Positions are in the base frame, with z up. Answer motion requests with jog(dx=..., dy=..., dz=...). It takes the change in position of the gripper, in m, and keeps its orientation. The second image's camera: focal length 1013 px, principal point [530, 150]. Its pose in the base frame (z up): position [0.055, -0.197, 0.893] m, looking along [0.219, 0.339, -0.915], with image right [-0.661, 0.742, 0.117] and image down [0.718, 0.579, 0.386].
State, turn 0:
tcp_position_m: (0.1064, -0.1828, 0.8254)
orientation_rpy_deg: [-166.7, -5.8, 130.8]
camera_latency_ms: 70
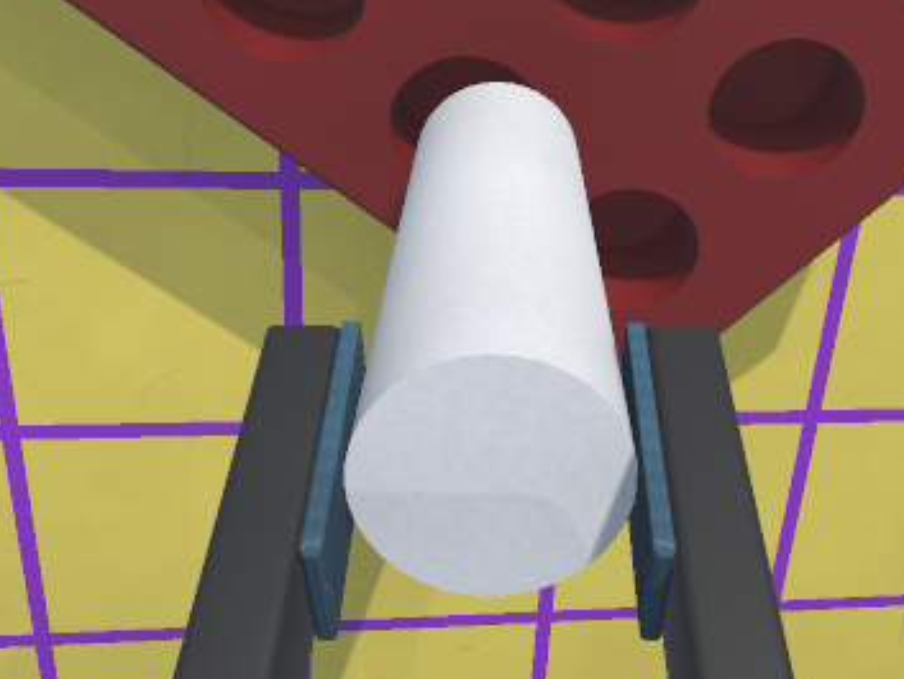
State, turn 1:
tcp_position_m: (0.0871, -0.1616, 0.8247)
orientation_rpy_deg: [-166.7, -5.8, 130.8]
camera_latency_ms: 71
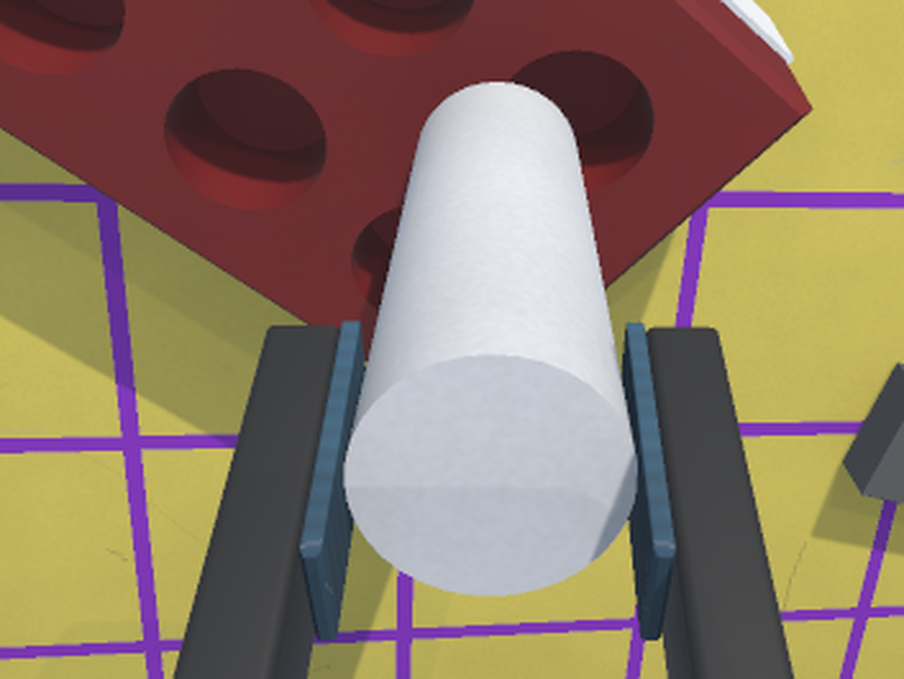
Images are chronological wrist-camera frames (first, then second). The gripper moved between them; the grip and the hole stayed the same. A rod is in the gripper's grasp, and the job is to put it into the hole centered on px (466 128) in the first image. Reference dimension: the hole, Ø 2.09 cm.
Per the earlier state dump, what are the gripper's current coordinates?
(0.0871, -0.1616, 0.8247)
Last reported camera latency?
71 ms
